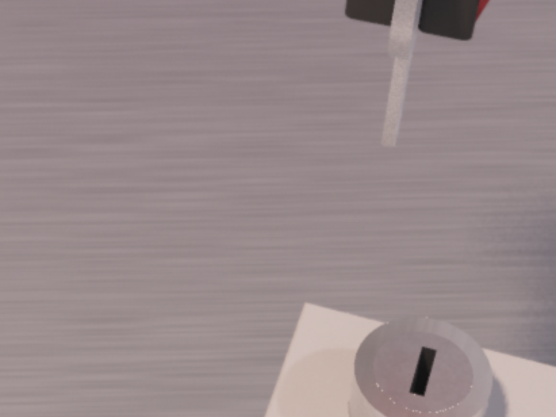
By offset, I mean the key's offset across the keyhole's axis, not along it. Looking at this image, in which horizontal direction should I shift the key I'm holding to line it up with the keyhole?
To the right.
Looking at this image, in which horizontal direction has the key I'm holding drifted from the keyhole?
To the left.
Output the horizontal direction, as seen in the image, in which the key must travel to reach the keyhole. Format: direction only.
right
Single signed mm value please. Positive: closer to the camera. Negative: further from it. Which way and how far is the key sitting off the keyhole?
-35.0
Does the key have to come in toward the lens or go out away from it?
in
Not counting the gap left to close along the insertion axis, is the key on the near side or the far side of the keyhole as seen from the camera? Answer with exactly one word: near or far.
far
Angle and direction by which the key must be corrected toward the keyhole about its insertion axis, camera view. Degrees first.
3° clockwise
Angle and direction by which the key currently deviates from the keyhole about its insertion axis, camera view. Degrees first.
3° counterclockwise
